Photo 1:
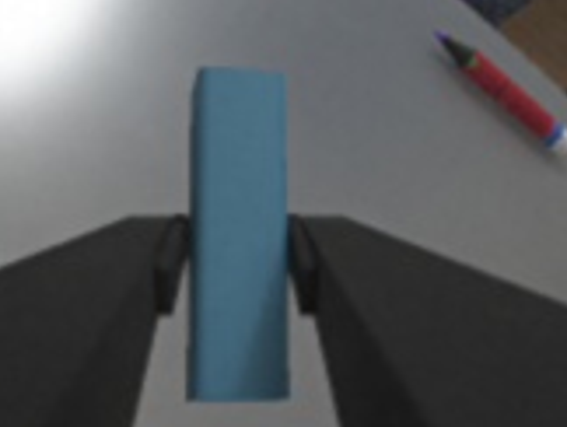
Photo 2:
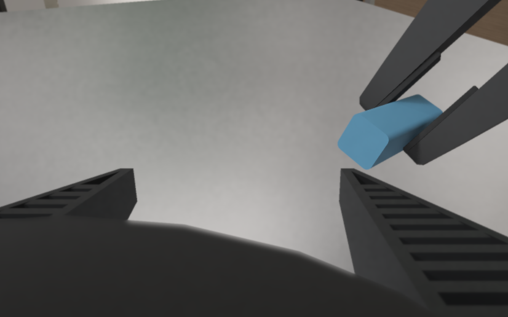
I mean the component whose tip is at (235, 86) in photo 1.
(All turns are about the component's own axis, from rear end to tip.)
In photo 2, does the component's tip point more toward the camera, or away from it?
toward
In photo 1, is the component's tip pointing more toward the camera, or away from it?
away
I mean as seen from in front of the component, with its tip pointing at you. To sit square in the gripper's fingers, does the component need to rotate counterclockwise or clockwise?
clockwise
